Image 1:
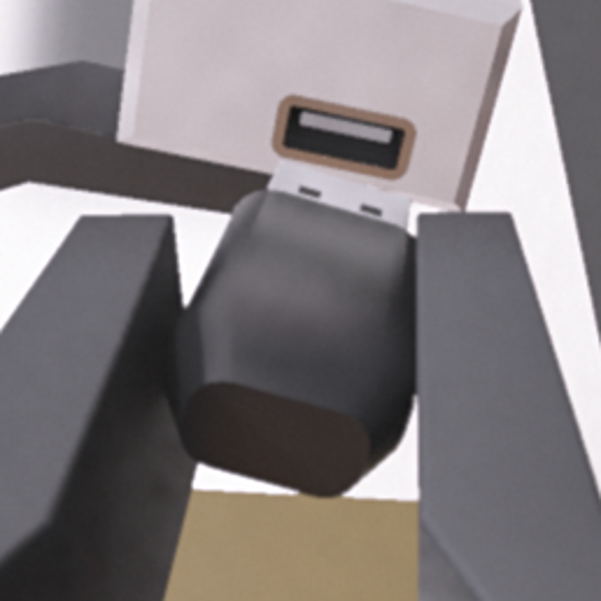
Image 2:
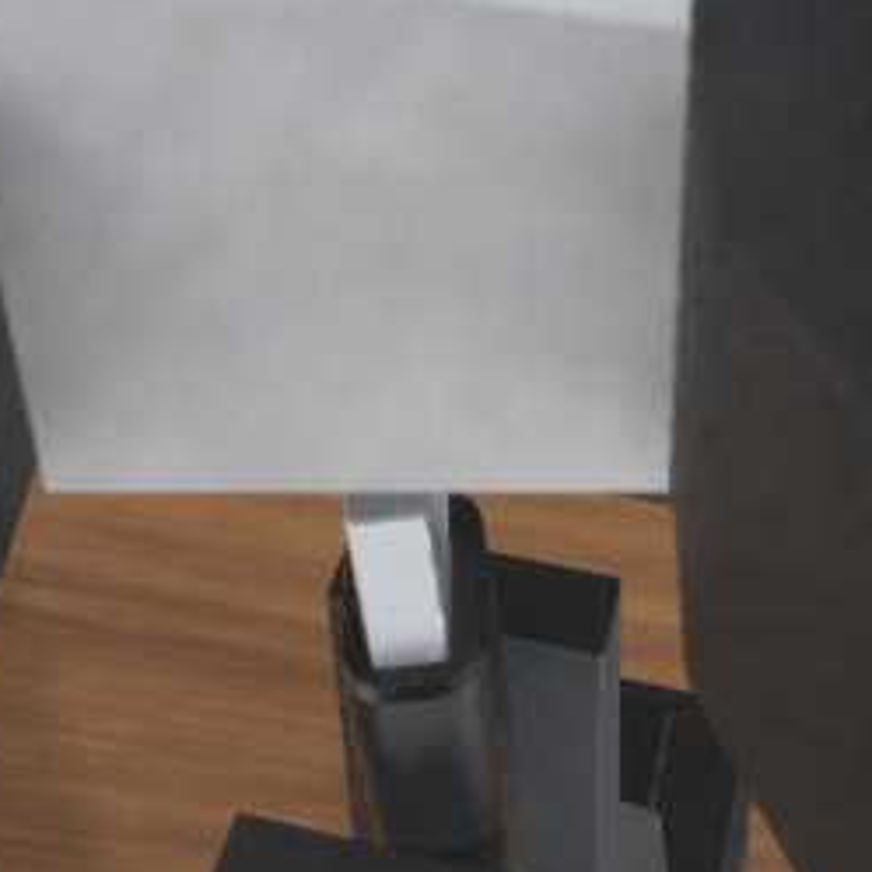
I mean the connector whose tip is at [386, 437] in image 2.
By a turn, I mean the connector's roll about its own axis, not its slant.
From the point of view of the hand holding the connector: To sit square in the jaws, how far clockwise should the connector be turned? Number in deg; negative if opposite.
-17
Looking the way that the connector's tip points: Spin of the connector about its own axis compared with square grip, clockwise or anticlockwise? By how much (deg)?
Clockwise, 17°
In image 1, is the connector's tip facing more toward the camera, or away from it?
Away
